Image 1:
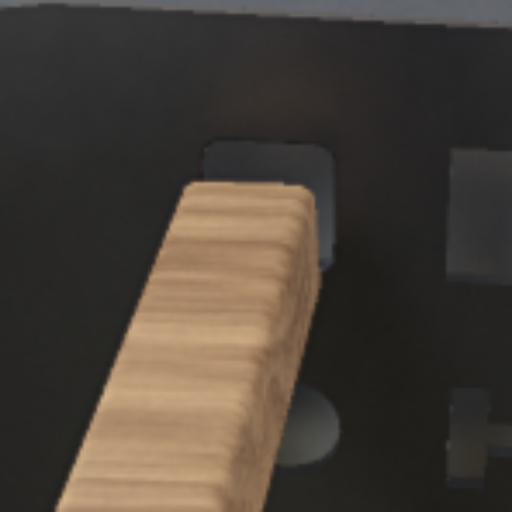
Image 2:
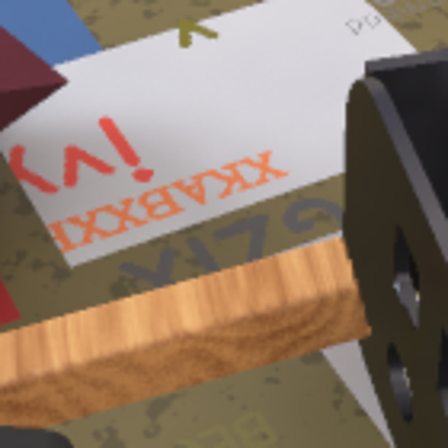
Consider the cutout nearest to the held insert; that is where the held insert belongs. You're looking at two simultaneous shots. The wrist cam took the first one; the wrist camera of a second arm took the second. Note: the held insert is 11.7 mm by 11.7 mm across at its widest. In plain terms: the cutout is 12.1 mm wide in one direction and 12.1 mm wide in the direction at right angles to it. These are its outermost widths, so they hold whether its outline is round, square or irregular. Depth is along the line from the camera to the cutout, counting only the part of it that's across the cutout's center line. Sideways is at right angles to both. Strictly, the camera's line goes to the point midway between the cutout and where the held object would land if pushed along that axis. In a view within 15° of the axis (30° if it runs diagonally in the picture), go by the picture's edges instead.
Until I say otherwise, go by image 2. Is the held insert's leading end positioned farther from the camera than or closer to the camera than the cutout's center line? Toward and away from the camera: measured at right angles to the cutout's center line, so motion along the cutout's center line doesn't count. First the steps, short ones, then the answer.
Image 2: tip at (356, 285), cutout at (406, 276)
Image 1: tip at (253, 238), cutout at (268, 206)
Let g be the gap along the axis, d the offset away from image 2's camera, and s the offset downward in image 2
s ≈ 0.1 mm
In image 2 it looks 7.3 mm out along the axis: 0.97 g + 0.23 d = 7.3
In image 1 it looks 3.1 mm out along the axis: 0.34 g + 0.85 d + 0.4 s = 3.1
Solving: g = 7.4 mm, d = 0.7 mm
=> Farther
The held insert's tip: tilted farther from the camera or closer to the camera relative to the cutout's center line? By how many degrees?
Closer, 10°
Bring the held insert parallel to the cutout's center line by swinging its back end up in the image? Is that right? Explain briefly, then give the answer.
Tip at (356, 285)
50 mm back along its center line: (30, 378)
If it were straight, that would be at (15, 342)
The difference has a component of 38.8 px down in the image
At about 6.89 px/mm, that's 38.8 / 6.89 = 5.6 mm
Its back end leans asin(5.6 / 50) = 6° that way, so its tip points up in the image
=> Yes
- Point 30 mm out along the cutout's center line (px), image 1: (221, 328)
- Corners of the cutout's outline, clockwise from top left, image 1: (202, 140), (334, 147), (332, 270), (203, 263)
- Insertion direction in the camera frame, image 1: [0.02, -0.42, 0.91]
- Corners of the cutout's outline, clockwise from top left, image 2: (396, 219), (419, 274), (415, 334), (393, 278)
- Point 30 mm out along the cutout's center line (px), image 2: (204, 310)
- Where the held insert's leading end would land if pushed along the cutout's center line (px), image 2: (405, 277)
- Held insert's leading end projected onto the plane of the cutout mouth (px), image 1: (263, 211)
